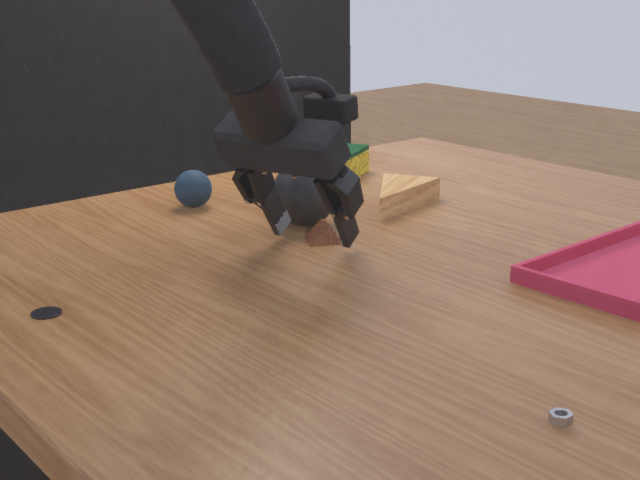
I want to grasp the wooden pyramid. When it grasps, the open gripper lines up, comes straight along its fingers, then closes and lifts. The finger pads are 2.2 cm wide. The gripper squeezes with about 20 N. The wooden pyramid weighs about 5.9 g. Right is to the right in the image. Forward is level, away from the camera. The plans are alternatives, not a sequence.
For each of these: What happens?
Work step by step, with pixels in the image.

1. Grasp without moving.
Open fingertips: (286, 228) and (347, 238)
Their height above the table: 1.1 cm
Way in: clear.
The fingers overlap it by 0.4 cm from their tips.
They meet a corner or a slope.
That's too steep for friction to hold.
Answer: It slips out of the fingers as they lift.

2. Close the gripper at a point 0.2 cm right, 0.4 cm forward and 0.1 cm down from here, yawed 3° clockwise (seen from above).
Open fingertips: (289, 227) and (349, 239)
Their height above the table: 1.0 cm
Way in: clear.
The fingers overlap it by 0.7 cm from their tips.
They meet a corner or a slope.
That's too steep for friction to hold.
Answer: It slips out of the fingers as they lift.
